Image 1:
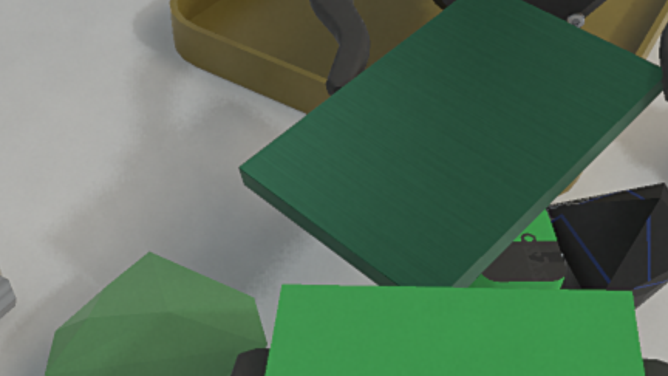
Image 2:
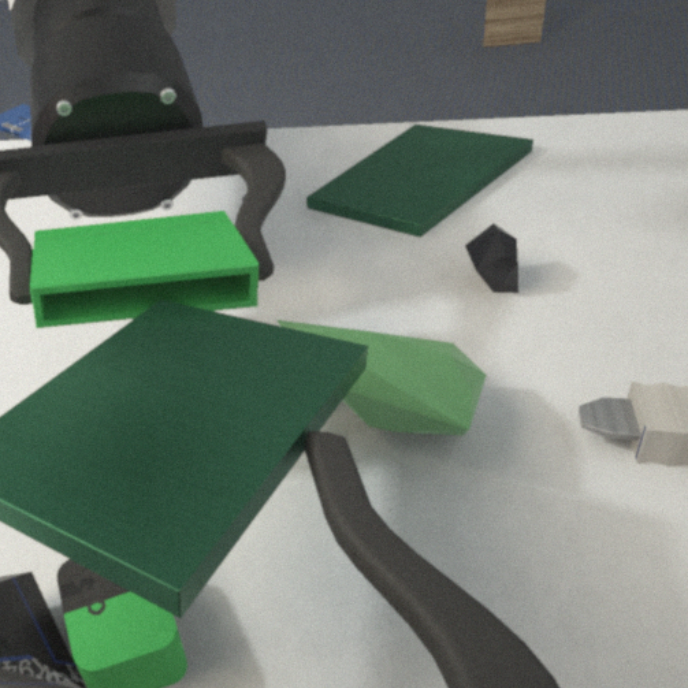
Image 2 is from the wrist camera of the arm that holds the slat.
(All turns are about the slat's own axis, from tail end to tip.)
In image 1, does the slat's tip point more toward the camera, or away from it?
Toward
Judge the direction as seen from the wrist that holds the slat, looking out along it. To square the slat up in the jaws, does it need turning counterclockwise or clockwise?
Clockwise
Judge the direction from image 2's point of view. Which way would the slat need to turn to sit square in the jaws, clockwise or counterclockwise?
Clockwise
